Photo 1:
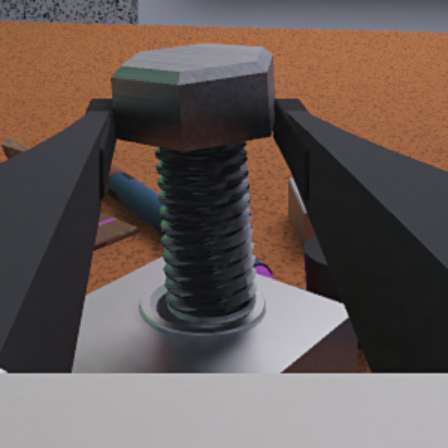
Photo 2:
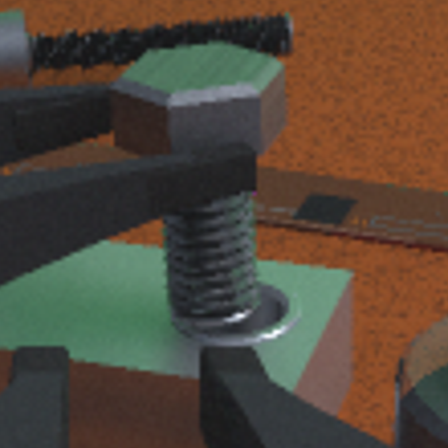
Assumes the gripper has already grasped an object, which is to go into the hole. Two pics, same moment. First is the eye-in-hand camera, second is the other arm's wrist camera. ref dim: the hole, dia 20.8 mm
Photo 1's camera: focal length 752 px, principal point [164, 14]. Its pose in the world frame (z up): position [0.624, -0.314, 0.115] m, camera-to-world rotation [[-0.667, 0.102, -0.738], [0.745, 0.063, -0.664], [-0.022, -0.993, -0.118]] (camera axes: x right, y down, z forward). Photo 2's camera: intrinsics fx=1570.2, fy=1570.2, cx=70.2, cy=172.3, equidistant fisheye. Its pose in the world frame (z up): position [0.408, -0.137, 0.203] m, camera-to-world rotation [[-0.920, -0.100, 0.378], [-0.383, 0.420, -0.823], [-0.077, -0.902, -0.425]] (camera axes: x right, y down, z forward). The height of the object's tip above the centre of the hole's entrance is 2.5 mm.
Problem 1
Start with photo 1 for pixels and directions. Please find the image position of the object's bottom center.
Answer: [211, 302]

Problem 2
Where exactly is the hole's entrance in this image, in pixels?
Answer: [202, 300]

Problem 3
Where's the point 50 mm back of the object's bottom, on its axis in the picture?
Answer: [195, 75]

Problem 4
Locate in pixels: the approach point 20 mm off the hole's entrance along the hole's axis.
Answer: [200, 214]

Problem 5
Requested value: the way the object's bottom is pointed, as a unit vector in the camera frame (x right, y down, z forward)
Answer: [0.08, 0.99, 0.12]

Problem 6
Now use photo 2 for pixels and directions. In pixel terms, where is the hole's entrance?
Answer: [235, 306]

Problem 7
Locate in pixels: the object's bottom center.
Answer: [213, 306]

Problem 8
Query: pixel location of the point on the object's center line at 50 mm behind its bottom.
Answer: [198, 85]

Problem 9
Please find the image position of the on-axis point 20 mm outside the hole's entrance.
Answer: [232, 224]

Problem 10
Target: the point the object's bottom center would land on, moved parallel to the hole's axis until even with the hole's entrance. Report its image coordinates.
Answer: [214, 316]

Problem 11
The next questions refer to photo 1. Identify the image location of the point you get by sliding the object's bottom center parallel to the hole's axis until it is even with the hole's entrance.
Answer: [212, 313]

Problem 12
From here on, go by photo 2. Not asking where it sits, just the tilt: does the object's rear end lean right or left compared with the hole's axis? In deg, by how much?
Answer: left, 1°

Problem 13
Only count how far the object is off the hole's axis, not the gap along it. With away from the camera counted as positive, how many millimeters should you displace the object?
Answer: 4.0 mm

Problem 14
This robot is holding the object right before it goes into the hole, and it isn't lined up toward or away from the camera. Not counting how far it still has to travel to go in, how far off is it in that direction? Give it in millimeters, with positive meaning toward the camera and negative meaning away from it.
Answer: +4.0 mm

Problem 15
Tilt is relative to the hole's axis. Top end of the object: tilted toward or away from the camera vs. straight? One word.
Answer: away

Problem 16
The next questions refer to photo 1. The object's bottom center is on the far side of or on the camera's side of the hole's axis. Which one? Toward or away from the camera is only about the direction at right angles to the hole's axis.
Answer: camera's side
